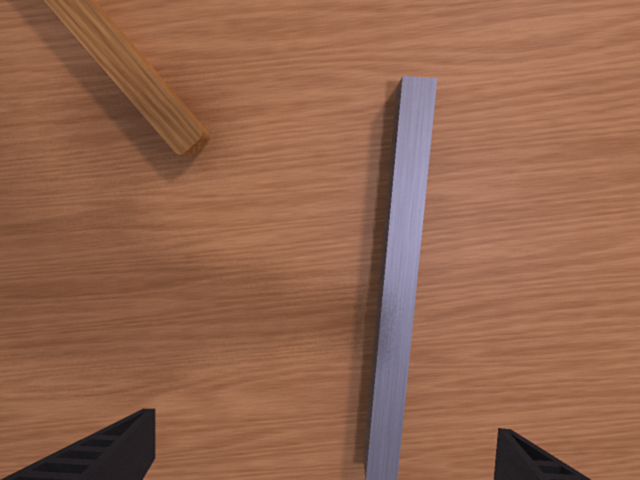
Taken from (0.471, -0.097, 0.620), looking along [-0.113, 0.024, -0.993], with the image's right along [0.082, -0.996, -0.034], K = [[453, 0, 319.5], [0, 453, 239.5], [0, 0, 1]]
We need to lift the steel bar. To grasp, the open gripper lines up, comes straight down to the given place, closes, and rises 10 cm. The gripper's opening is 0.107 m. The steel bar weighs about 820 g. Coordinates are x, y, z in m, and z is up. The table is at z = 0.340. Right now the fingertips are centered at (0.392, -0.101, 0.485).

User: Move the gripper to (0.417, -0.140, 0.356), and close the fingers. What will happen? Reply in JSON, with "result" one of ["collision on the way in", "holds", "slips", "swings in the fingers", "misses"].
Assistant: {"result": "holds"}

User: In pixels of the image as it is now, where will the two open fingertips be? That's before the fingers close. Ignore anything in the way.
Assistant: (308, 284) and (489, 293)

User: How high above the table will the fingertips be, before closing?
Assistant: 0.016 m

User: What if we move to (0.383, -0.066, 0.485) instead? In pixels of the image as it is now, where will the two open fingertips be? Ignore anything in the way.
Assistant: (48, 449) and (382, 469)

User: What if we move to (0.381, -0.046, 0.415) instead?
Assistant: (99, 366) and (323, 378)

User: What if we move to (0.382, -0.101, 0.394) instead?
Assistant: (223, 358) and (430, 369)
